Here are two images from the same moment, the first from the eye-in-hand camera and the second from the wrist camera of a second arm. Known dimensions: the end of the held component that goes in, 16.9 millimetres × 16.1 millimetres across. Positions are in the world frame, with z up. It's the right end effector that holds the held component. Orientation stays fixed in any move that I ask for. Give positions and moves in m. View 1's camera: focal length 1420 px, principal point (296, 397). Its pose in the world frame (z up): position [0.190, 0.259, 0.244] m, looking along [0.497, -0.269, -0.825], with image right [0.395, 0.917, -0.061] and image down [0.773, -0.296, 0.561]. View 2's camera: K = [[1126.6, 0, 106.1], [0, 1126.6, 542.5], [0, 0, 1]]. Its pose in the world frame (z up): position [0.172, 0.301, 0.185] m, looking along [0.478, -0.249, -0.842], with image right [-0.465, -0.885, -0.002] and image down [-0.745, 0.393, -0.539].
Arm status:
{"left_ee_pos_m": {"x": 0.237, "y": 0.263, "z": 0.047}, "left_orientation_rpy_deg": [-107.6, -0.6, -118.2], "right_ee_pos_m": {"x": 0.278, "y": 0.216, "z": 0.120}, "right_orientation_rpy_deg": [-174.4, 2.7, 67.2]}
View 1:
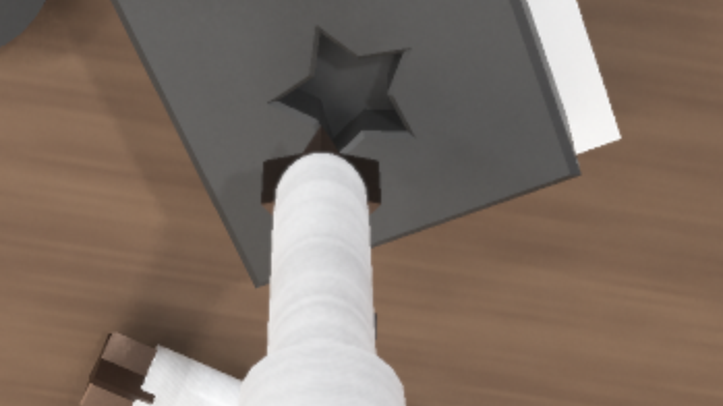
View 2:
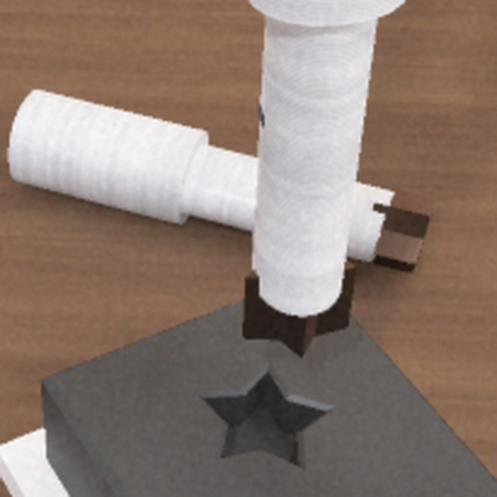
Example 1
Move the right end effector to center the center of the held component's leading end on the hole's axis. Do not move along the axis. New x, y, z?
{"x": 0.275, "y": 0.221, "z": 0.120}

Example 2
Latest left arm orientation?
[-107.6, -0.6, -118.2]

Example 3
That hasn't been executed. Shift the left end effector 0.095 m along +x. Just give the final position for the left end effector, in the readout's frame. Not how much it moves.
{"x": 0.332, "y": 0.263, "z": 0.047}
